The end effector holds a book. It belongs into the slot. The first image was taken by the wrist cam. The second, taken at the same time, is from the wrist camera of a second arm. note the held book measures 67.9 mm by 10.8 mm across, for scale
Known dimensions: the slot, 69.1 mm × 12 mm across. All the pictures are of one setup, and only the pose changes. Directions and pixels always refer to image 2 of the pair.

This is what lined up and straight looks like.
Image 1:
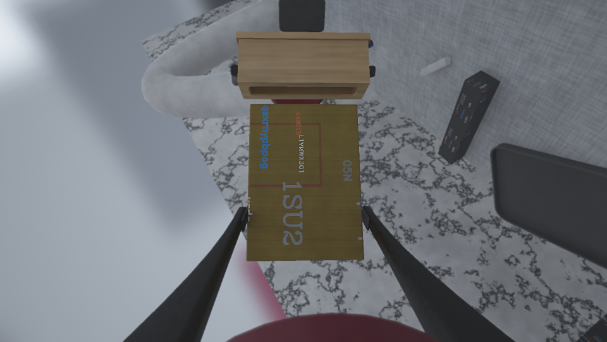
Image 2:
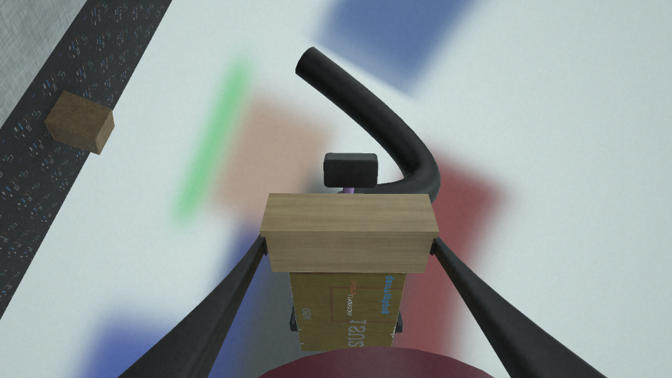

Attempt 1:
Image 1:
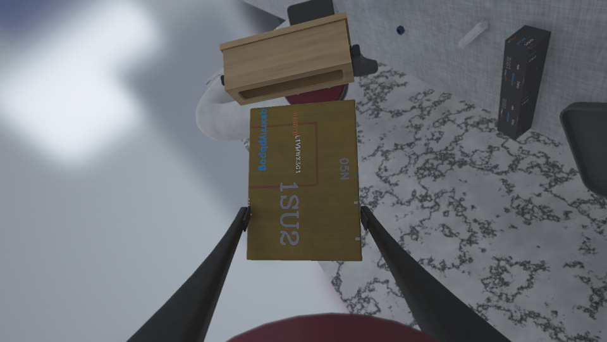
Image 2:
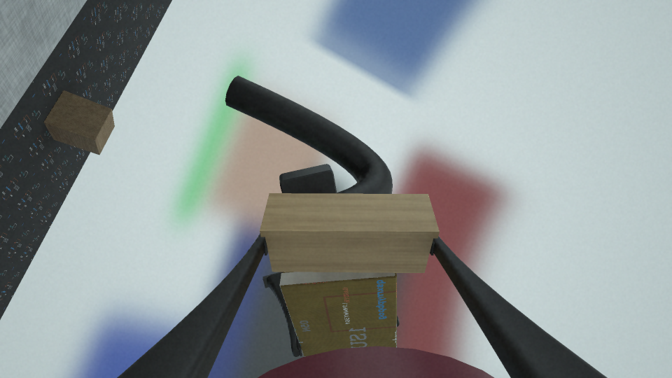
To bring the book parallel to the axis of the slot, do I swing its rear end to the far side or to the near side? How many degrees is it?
1.8 deg to the far side
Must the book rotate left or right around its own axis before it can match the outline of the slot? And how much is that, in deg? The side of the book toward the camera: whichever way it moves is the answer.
2.0 deg left
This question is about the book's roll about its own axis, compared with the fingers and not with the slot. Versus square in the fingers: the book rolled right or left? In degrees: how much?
13.1 deg left
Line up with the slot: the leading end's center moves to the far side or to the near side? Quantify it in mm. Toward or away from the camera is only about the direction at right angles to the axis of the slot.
2.6 mm to the far side

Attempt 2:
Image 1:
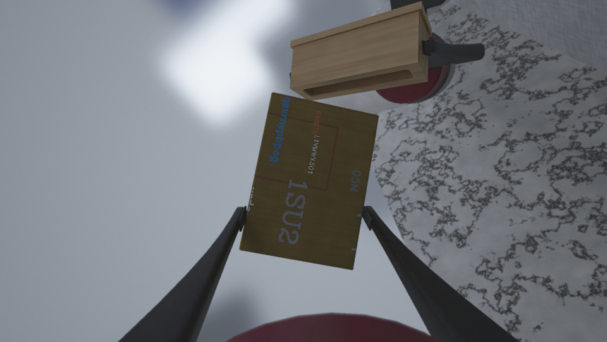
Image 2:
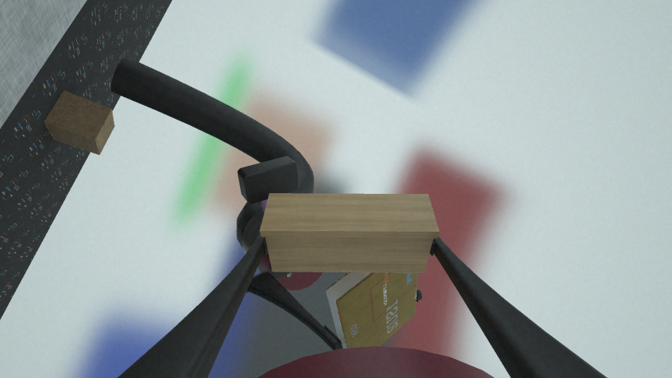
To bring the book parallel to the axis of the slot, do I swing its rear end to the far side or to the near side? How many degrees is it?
1.9 deg to the near side
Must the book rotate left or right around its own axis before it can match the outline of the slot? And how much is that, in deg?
38.9 deg left
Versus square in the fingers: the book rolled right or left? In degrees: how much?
3.9 deg right
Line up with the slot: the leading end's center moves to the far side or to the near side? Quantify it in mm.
7.4 mm to the near side

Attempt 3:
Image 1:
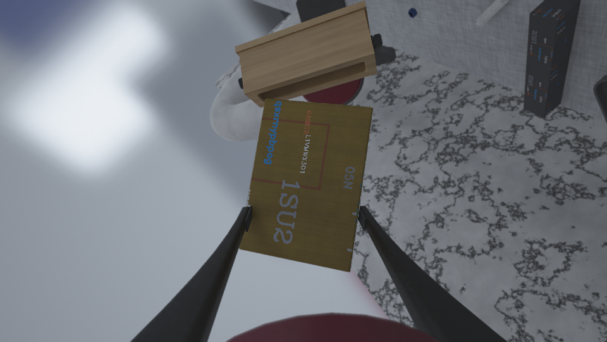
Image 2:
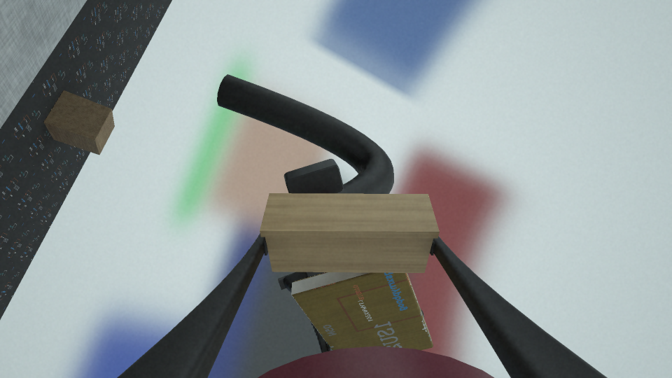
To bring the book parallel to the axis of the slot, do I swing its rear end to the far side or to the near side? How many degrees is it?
1.5 deg to the far side
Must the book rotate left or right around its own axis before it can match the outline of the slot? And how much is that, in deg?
4.5 deg left
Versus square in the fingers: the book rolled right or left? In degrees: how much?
14.4 deg left
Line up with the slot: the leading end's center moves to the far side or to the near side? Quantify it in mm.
2.4 mm to the far side
